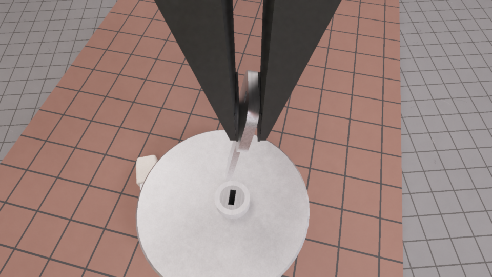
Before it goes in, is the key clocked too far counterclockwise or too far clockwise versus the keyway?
counterclockwise
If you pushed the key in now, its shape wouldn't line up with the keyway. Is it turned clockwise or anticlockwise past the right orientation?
It's turned anticlockwise past it.
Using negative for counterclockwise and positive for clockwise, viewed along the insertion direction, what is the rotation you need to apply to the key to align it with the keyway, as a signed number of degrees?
+7°
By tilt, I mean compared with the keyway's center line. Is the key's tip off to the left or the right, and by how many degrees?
The left, 13°
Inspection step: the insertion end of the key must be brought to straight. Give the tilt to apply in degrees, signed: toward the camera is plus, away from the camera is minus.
-6°
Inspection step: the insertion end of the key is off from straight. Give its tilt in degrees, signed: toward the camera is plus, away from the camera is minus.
6°
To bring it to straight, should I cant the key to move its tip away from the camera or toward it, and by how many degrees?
Tip away from the camera, 6°
